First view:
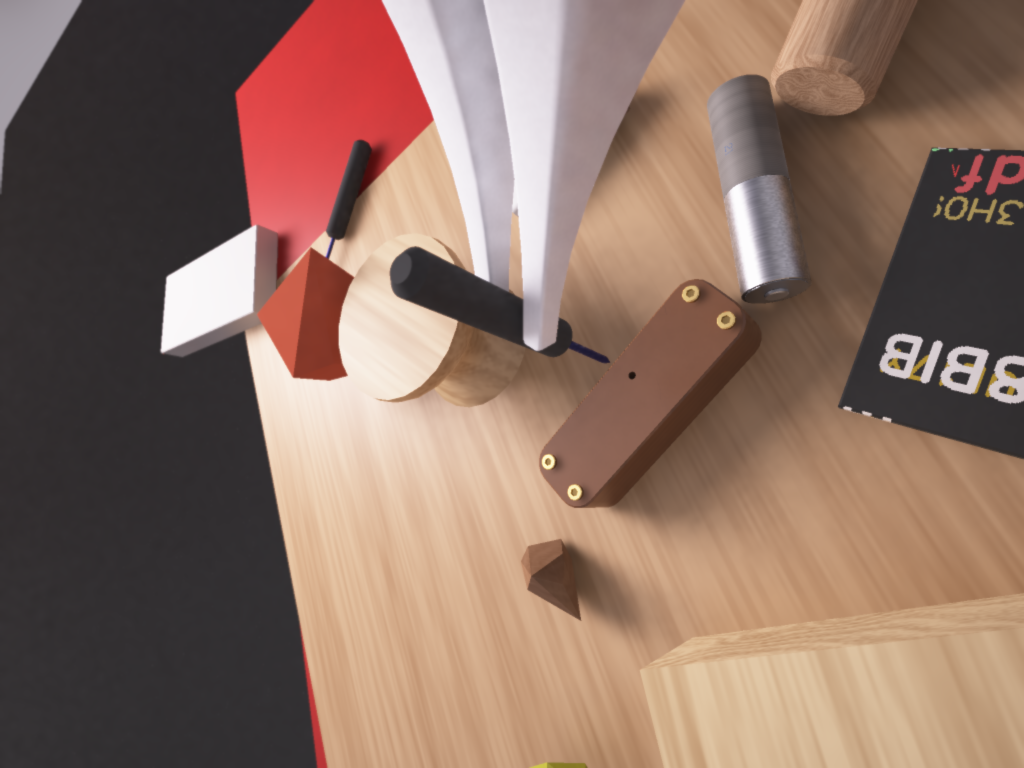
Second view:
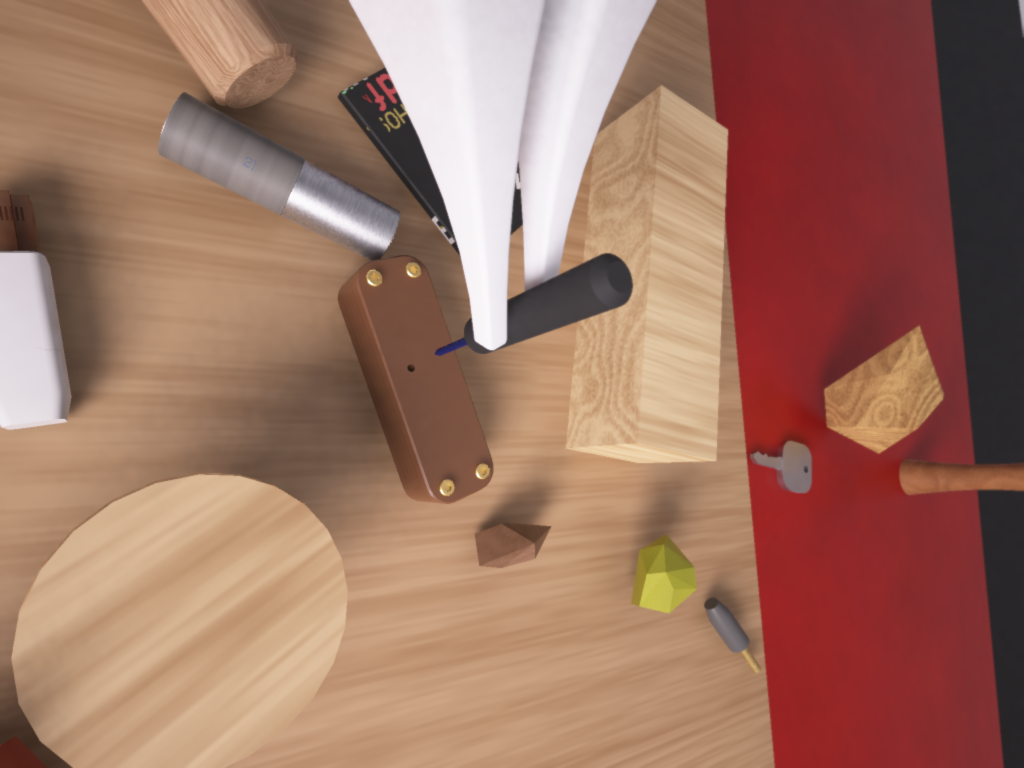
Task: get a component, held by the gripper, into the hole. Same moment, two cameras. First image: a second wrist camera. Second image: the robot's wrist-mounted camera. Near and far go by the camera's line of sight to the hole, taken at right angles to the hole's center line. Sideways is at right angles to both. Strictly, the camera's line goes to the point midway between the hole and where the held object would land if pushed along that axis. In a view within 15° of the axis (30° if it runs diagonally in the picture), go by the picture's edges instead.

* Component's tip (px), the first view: [609, 362]
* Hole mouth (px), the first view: [632, 375]
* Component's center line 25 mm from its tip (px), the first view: [561, 340]
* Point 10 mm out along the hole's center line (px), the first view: [617, 369]
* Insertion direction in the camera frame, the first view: [0.57, 0.15, 0.81]
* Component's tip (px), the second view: [434, 354]
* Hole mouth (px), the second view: [411, 368]
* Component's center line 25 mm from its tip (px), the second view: [476, 336]
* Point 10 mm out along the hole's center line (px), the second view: [424, 362]
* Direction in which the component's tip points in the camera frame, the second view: [-0.51, 0.12, 0.85]
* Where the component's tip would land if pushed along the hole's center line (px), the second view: [410, 364]
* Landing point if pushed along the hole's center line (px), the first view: [635, 373]
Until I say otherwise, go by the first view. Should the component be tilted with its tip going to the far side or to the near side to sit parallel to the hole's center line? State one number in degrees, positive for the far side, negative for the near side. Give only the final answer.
2
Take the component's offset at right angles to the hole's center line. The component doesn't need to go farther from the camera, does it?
Yes, it does.
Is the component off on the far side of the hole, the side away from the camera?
No
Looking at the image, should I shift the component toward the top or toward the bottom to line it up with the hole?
Shift it toward the bottom of the image.
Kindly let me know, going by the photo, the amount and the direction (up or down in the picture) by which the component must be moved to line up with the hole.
Down, 1 mm
